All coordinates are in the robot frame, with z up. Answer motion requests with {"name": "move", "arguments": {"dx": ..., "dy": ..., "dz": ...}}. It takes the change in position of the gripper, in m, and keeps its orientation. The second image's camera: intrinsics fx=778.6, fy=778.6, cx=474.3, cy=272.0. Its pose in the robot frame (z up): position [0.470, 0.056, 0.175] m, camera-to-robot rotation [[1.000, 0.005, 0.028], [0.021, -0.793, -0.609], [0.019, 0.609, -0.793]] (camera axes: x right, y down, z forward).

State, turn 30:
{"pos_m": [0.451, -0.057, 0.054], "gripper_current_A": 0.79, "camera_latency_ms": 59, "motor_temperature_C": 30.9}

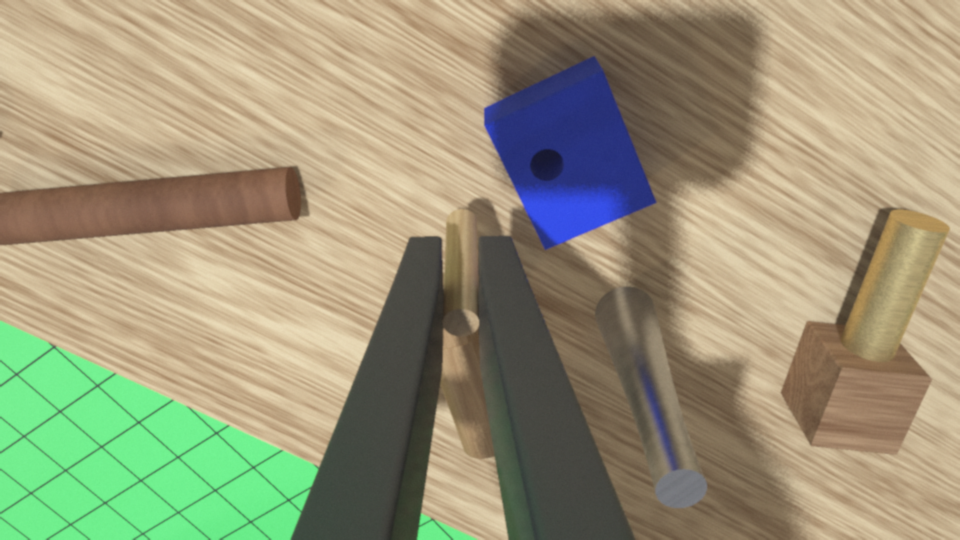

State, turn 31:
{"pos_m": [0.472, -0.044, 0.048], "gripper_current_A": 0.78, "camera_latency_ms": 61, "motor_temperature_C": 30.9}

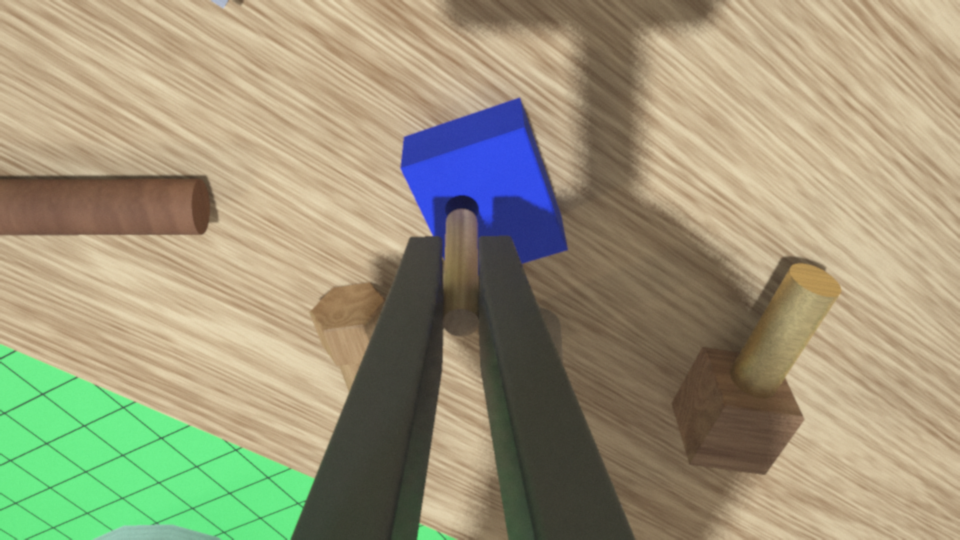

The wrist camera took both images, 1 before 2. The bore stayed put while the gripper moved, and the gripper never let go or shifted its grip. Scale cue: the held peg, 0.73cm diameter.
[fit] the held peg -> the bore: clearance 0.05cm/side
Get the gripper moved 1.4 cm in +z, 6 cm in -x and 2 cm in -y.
{"name": "move", "arguments": {"dx": -0.060, "dy": -0.020, "dz": 0.014}}

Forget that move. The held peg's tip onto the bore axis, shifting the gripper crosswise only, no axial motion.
{"name": "move", "arguments": {"dx": 0.000, "dy": 0.000, "dz": 0.000}}
